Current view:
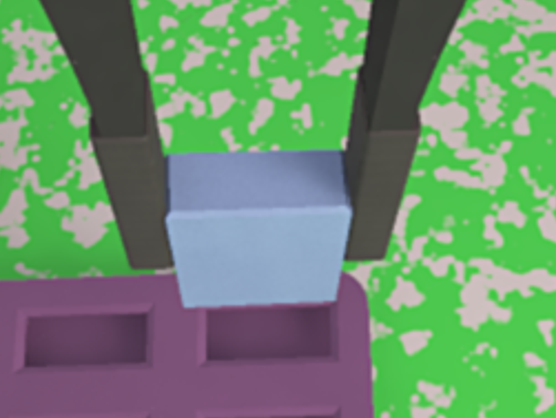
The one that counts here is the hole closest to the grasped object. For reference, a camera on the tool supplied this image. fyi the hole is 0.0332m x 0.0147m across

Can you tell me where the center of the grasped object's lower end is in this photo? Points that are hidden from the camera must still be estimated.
[258, 277]

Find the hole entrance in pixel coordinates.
[267, 331]

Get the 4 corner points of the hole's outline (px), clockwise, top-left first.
[205, 307], [329, 303], [331, 355], [204, 359]

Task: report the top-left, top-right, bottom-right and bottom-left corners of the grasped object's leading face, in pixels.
[186, 256], [325, 251], [329, 299], [188, 305]

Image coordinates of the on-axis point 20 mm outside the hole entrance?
[260, 299]

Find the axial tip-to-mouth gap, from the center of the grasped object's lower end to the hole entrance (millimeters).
36.2

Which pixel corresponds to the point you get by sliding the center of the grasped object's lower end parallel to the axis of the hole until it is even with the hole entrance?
[272, 339]

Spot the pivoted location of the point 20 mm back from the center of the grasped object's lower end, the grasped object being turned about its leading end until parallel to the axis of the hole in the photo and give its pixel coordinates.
[247, 231]

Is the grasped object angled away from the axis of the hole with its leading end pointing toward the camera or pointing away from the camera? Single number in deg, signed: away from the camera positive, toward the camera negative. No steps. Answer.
-2

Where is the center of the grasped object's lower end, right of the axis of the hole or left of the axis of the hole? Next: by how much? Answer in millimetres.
0.7 mm right

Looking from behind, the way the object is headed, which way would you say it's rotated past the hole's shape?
Counterclockwise.

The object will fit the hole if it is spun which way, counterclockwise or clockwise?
clockwise

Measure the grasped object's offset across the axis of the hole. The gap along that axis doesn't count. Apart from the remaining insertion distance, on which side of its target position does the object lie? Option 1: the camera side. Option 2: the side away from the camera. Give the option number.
1

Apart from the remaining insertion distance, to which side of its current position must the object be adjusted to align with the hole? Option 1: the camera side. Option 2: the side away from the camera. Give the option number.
2

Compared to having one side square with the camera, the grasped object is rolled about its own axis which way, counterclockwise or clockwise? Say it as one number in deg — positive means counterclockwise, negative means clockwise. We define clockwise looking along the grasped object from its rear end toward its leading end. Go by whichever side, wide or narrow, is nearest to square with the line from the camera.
3
